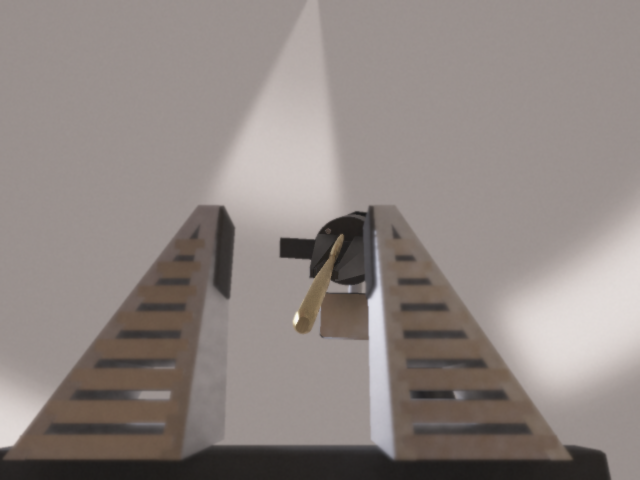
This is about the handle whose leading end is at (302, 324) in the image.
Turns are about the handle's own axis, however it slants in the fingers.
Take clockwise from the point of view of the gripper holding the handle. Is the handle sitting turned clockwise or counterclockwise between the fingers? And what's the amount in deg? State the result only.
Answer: Counterclockwise, 20 degrees
